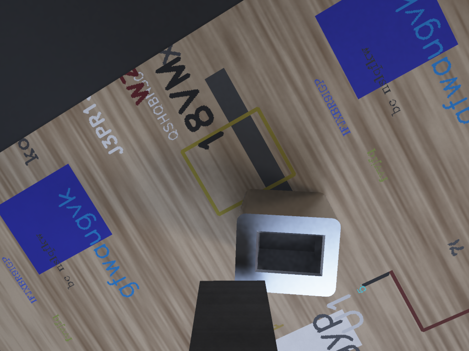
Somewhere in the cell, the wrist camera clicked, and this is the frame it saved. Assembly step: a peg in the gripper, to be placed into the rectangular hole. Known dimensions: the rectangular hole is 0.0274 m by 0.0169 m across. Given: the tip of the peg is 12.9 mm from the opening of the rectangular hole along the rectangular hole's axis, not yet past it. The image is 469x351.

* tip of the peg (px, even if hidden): (232, 297)
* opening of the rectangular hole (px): (289, 253)
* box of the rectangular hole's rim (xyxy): [257, 233, 323, 274]
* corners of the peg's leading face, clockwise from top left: (202, 281), (262, 281), (261, 312), (203, 313)
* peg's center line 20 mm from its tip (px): (232, 324)
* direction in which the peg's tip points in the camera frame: [-0.01, -0.21, 0.98]
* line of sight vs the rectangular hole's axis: 21.2 degrees
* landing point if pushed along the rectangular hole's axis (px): (235, 283)
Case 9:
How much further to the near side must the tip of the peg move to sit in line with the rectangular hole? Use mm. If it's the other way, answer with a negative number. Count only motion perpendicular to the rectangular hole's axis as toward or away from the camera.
16.2
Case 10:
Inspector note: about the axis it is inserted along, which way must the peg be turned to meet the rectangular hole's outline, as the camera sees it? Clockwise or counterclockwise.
clockwise
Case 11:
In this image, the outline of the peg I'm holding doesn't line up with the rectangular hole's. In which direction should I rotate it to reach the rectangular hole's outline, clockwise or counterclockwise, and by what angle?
Clockwise, 1.8°.
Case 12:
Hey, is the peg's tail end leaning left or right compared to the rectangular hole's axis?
right
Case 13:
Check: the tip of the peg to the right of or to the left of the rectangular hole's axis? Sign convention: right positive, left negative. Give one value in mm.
-22.7
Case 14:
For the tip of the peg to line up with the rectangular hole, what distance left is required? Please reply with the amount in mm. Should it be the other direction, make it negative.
-22.7
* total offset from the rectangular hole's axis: 27.9 mm
